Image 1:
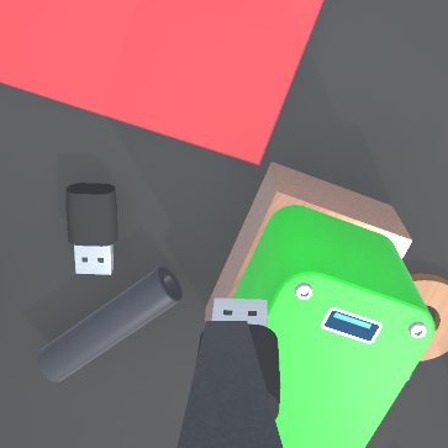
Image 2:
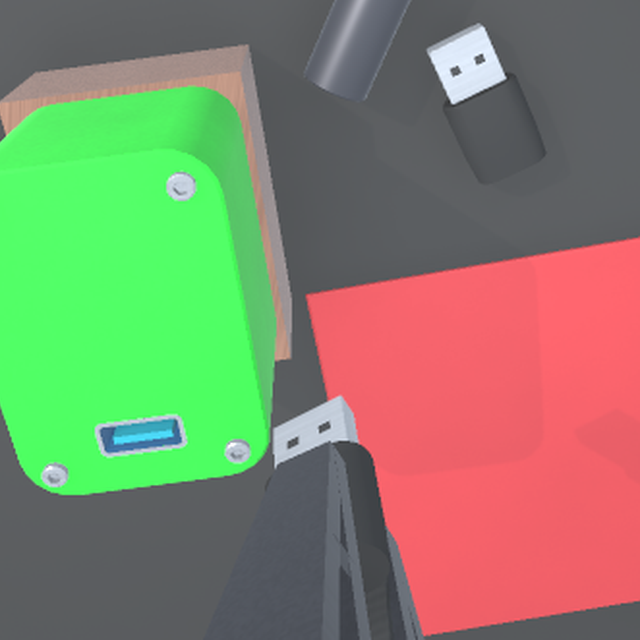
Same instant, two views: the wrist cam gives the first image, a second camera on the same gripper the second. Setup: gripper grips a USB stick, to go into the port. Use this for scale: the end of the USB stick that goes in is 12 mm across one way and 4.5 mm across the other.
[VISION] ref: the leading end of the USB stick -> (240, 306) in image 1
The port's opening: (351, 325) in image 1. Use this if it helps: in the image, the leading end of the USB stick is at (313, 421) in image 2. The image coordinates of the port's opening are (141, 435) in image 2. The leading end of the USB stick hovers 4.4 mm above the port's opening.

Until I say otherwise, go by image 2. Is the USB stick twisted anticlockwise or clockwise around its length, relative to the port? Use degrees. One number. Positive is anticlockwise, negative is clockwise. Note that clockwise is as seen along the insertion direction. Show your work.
Across its tip, its midline runs from (279, 438) to (347, 404)
Matched to the port, that would run from (275, 427) to (351, 414)
So it's rolled about 21° anticlockwise
=> +21
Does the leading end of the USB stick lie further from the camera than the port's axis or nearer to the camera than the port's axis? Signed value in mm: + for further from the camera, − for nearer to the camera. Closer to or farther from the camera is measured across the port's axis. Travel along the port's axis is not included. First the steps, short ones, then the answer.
Image 2: tip at (313, 421), port at (141, 435)
Image 1: tip at (240, 306), port at (351, 325)
Let g be the gap along the axis, d the offset away from image 2's camera, and s the offset to the right in image 2
s ≈ 26.5 mm
In image 2 it looks -7.7 mm out along the axis: 0.63 g + 0.77 d - 0.11 s = -7.7
In image 1 it looks -10.0 mm out along the axis: 0.63 g - 0.43 d - 0.64 s = -10.0
Solving: g = 4.4 mm, d = -9.8 mm
=> -9.8
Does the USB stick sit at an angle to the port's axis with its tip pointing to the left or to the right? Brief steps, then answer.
Tip at (313, 421)
10 mm back along its center line: (317, 465)
If it were straight, that would be at (314, 464)
The difference has a component of 3.9 px to the right
At about 6.91 px/mm, that's 3.9 / 6.91 = 0.6 mm
Its rear end leans asin(0.6 / 10) = 3° that way, so its tip points to the left
=> left
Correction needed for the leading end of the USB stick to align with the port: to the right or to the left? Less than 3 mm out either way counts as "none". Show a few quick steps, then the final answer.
Tip at (313, 421), port at (141, 435)
Gap along the axis ≈ 4.4 mm
Pushed straight in, it lands at (313, 404)
Its miss has a component of 166.2 px to the right
Scale that way ≈ 6.28 px/mm
Offset = 166.2 / 6.28 = 26.5 mm
=> left
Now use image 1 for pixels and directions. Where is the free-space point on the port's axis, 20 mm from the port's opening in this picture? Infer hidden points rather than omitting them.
(370, 387)
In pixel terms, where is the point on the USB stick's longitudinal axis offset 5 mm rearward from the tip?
(239, 320)
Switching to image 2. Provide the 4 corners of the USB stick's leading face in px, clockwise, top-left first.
(272, 428), (340, 393), (354, 414), (286, 447)
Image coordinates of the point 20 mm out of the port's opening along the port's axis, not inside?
(114, 529)
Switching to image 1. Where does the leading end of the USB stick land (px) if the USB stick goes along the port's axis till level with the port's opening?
(240, 295)
